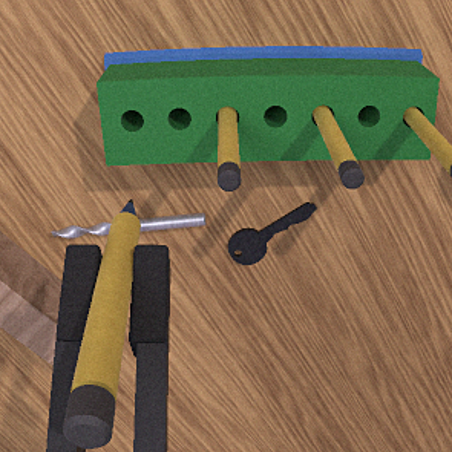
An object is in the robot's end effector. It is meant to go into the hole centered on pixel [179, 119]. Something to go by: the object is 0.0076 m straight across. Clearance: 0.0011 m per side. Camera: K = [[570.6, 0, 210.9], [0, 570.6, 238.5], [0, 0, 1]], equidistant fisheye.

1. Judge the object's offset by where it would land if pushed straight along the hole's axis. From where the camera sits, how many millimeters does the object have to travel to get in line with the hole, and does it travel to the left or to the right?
9 mm, to the right
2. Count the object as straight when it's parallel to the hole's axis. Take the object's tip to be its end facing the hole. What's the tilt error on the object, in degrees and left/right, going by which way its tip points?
2° left
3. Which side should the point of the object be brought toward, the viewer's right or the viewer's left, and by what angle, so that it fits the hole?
The viewer's right, 2°
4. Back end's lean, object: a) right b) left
a
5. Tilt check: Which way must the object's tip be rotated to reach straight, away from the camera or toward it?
The tip must be rotated 5° toward the camera.
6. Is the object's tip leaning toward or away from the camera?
It's leaning away from the camera.
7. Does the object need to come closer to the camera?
No.
